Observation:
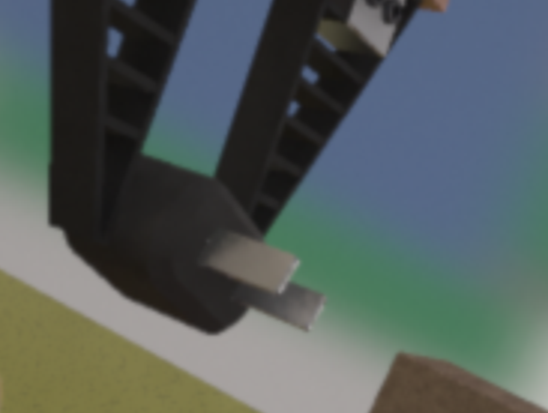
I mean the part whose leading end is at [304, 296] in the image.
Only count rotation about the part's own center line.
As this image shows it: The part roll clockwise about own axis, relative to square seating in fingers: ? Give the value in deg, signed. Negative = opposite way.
18
